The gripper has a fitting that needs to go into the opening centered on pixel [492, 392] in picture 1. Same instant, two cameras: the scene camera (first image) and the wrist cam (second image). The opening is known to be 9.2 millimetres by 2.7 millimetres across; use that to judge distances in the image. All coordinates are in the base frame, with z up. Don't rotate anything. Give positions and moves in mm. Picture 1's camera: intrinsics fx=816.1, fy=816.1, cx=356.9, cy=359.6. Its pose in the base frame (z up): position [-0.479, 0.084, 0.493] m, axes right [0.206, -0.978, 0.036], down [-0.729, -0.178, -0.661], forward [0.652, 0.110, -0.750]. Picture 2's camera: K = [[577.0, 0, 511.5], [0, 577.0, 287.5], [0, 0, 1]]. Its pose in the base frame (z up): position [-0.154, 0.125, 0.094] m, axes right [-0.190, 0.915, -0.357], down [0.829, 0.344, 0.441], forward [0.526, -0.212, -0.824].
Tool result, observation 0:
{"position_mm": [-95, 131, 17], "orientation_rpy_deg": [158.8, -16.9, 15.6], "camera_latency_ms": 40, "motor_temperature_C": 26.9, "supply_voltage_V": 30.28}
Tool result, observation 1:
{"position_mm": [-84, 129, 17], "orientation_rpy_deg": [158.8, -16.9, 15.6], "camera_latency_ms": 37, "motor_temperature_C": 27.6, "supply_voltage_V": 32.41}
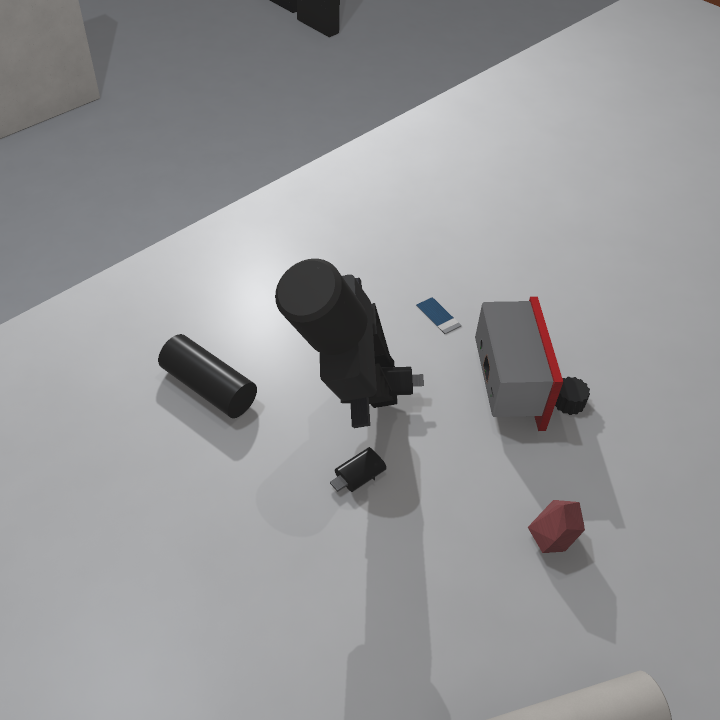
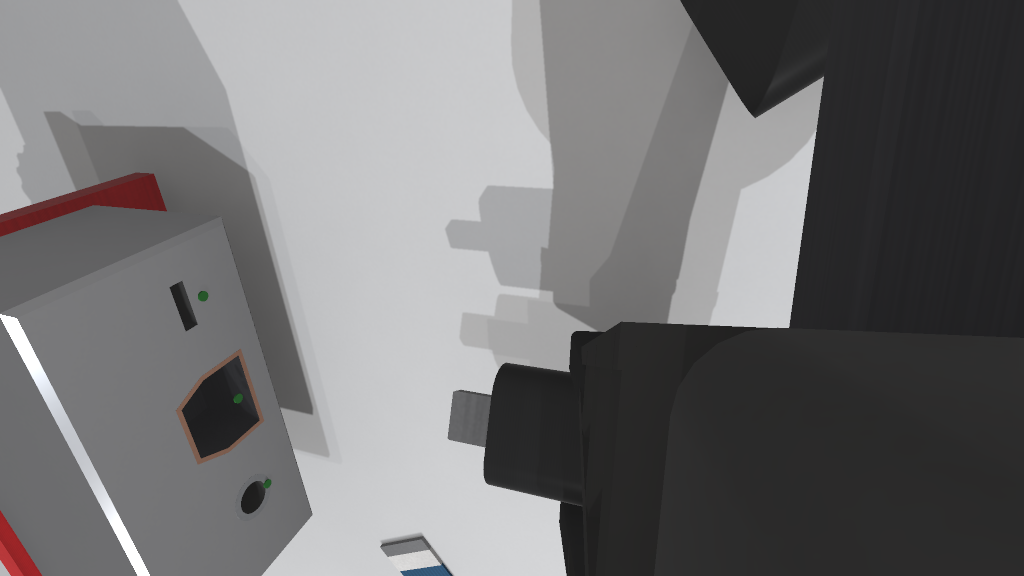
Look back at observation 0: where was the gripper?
[-95, 131, 17]
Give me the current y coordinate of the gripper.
129
